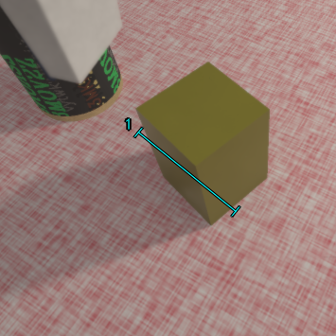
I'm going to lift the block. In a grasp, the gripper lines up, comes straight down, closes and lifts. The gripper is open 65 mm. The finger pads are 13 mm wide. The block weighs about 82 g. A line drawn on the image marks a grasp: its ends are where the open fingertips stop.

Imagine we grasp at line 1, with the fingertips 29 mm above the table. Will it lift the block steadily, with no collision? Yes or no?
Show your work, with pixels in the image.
Open fingertips: (138, 132) and (235, 211)
Way in: clear.
The fingers overlap it by 28 mm from their tips.
Width at the pads: 39 mm
Once gripped, the pads press on it head-on.
Weight: about 82 g
Center of mass: (209, 147), 18 mm horizontally from the middle of where it's gripped
The pads can hold that.
Answer: Yes
